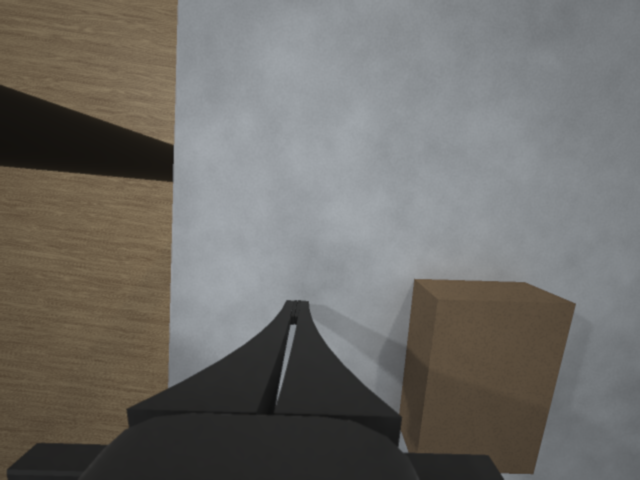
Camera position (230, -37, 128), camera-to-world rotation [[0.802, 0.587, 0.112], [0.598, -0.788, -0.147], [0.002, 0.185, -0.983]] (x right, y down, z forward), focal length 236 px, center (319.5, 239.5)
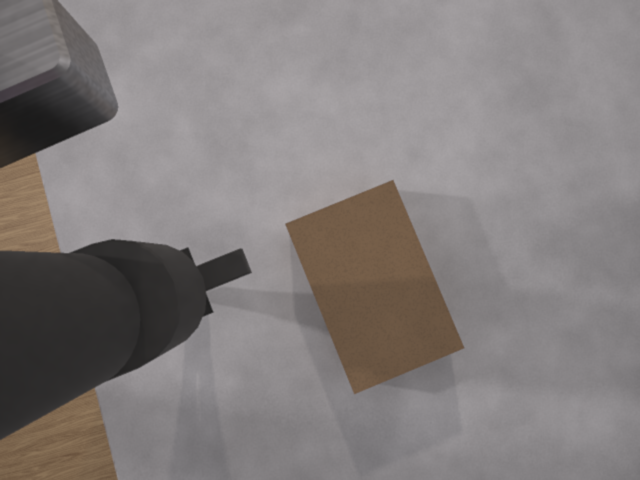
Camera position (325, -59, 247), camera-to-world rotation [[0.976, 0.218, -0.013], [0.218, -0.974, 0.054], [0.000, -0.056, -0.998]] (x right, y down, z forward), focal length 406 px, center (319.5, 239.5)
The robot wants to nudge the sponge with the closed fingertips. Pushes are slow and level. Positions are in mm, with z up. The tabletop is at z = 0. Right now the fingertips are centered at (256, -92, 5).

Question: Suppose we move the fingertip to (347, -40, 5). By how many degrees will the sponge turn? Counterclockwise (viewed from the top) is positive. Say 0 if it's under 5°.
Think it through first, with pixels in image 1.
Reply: The push goes from (297, 303) to (480, 324).
In image 1, it goes mostly right.
The center of mass is at (471, 373). Projected to the push's height, it's at (462, 362).
The push's line passes above the center of mass.
Pushing right, above the center of mass, turns it clockwise.
Answer: -34

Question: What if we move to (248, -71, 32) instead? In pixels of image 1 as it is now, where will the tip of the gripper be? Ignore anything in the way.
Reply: (306, 285)

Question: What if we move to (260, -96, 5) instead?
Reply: (298, 312)
